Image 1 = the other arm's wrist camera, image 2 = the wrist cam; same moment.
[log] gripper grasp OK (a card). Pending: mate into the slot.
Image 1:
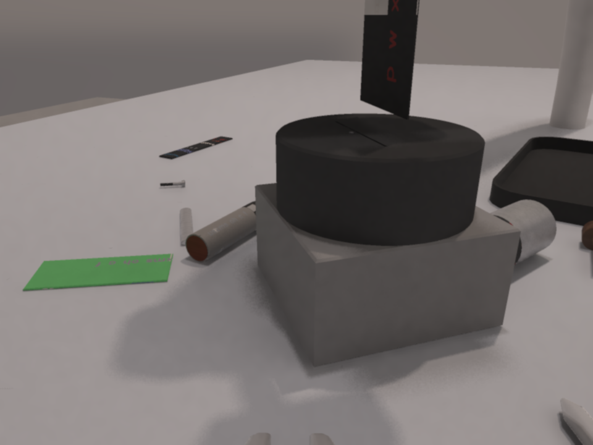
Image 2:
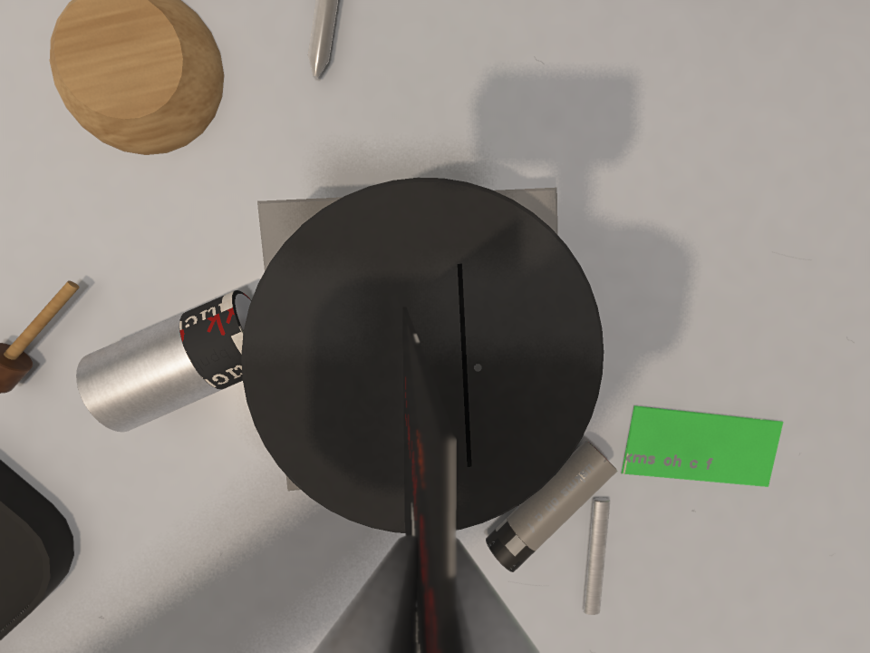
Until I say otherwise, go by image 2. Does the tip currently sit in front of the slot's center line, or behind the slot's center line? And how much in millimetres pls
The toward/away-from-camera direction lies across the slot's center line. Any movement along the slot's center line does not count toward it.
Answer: 4.2 mm behind
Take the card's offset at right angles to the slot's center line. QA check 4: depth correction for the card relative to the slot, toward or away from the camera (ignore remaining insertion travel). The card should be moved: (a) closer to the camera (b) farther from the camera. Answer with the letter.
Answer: a
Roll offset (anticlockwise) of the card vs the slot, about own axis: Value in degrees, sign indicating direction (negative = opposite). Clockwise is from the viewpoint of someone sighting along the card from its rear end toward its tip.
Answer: -3
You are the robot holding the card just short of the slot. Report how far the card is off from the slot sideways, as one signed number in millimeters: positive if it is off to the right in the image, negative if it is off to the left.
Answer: -18.2 mm
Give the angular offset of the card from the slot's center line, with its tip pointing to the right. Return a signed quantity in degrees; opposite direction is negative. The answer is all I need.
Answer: 0
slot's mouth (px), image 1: (358,132)
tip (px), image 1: (382,109)
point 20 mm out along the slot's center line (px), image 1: (360,88)
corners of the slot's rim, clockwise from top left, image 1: (335,121), (337,121), (386,145), (383,145)
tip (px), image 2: (405,417)
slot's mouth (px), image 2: (464,368)
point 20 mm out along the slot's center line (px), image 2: (478,388)
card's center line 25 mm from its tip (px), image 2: (410,458)
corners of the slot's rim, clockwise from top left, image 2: (457,268), (462,267), (471,462), (467,463)
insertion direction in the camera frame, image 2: [-0.09, -0.14, 0.99]
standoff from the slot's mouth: 8.3 mm
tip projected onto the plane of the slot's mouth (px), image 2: (404,406)
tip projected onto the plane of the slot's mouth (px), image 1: (380,126)
